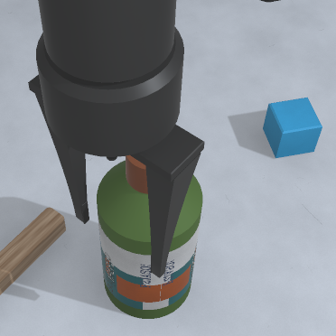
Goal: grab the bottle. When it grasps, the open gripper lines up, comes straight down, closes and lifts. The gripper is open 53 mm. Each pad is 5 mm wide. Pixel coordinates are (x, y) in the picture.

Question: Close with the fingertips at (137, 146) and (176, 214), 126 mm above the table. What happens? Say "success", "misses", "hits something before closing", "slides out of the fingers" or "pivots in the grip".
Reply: success
